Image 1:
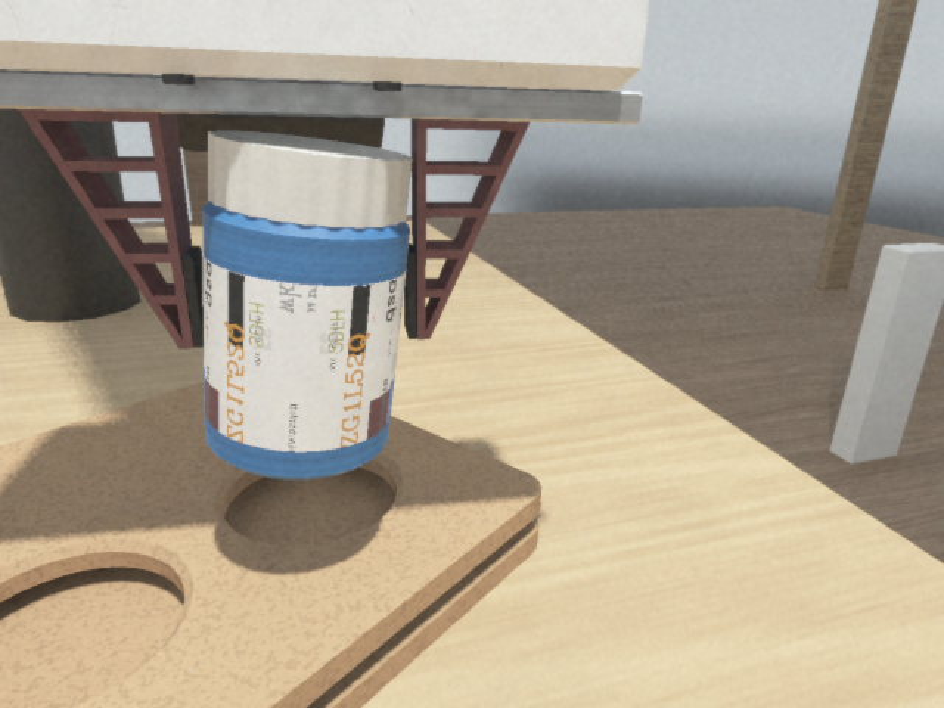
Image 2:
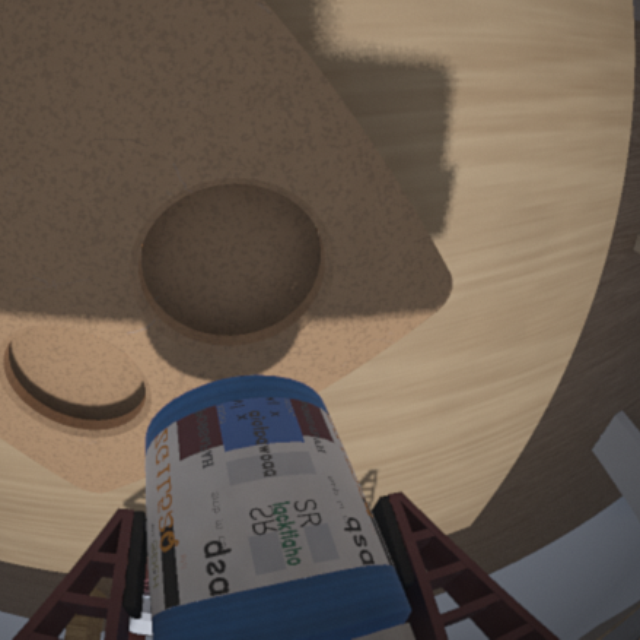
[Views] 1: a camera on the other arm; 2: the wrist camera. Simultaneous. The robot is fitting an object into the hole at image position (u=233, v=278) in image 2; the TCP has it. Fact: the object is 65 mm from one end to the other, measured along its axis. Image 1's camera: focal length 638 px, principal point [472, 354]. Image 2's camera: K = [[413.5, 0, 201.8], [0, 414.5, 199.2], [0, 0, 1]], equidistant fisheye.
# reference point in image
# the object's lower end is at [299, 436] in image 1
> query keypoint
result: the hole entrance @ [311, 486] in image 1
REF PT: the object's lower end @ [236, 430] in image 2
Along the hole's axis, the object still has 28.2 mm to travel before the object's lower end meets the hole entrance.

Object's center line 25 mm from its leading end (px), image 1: [304, 335]
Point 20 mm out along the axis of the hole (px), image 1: [306, 422]
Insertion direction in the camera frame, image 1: [-0.03, 0.93, 0.36]
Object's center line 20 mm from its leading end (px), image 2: [253, 506]
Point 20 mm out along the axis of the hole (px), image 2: [239, 328]
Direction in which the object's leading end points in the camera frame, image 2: [-0.10, -0.37, 0.93]
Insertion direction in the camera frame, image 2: [0.01, -0.35, 0.94]
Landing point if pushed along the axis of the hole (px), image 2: [230, 349]
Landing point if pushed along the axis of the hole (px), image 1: [307, 538]
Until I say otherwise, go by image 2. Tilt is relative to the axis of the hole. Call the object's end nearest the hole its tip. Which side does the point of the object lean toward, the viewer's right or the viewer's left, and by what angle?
The viewer's left, 6°
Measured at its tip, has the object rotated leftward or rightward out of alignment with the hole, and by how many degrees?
Leftward, 6°
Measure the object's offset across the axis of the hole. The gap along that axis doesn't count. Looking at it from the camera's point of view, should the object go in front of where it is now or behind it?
front
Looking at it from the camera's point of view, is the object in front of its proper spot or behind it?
behind
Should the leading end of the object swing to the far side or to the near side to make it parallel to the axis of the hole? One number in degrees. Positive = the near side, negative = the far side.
-2
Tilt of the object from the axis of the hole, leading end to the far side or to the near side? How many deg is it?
Near side, 2°
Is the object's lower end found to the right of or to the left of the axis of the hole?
Left
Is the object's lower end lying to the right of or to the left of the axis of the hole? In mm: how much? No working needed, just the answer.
Left, 2 mm
